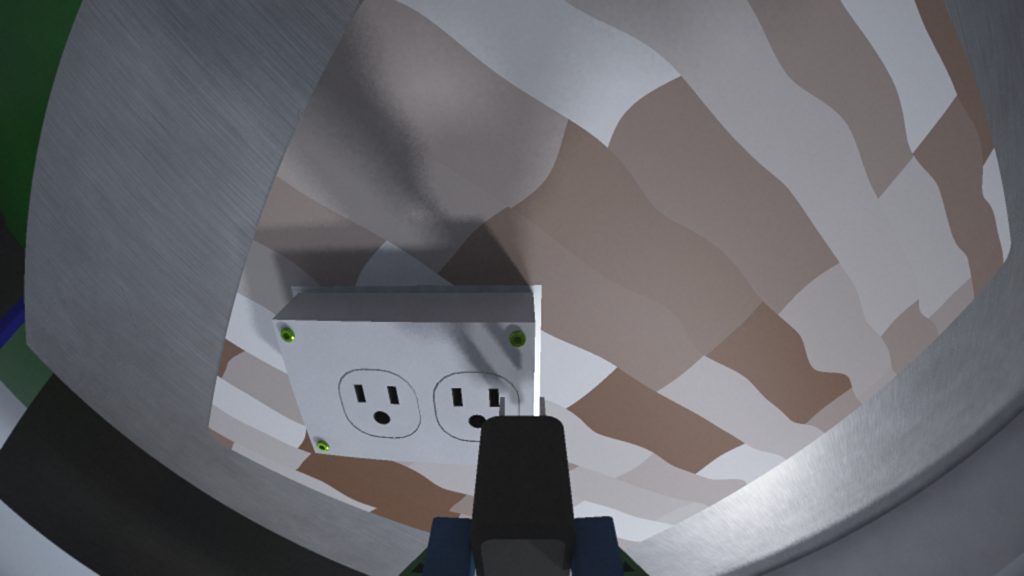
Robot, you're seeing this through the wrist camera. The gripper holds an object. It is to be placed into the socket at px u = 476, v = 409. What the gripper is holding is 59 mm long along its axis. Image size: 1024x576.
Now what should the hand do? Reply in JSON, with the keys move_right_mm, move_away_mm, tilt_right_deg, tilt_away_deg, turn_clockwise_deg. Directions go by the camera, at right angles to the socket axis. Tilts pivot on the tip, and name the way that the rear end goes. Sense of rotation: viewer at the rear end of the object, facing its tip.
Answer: {"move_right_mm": -15.7, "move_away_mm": 4.5, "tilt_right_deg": 0, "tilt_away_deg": 0, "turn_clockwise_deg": 0}
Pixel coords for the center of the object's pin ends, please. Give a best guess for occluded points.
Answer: (522, 415)
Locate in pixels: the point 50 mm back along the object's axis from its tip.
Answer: (523, 543)
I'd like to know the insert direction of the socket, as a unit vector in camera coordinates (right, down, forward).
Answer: [0.00, -0.40, 0.92]
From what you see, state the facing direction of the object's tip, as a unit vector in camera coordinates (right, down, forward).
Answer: [0.00, -0.41, 0.91]
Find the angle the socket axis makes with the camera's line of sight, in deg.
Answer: 40.3°
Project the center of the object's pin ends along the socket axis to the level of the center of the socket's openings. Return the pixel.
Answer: (522, 402)
